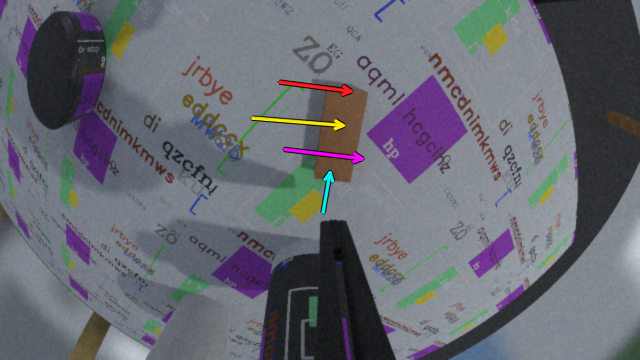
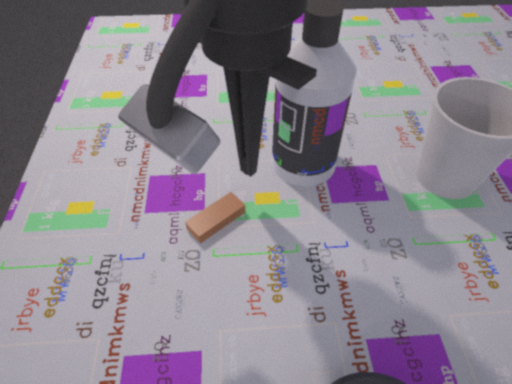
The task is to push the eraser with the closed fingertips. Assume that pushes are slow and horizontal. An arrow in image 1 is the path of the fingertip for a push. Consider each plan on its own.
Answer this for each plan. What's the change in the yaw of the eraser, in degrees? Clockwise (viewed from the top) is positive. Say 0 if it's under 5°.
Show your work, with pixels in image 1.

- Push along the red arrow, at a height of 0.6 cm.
Center of mass: (339, 134)
Path: (280, 82) to (350, 91)
Looking along the push, its line passes 2.4 cm left of the center of mass.
Pushing on the left turns it clockwise.
Answer: 30

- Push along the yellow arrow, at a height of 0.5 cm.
Center of mass: (339, 134)
Path: (252, 118) to (343, 125)
Looking along the push, its line passes 0.5 cm left of the center of mass.
Pushing on the left turns it clockwise.
Answer: 24
